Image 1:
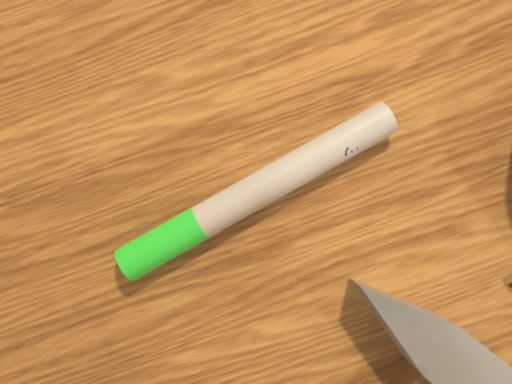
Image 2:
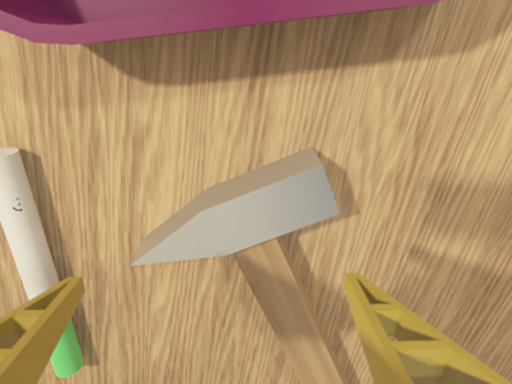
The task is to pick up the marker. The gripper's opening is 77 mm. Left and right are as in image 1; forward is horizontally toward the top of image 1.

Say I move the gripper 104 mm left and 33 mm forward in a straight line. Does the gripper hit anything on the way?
No
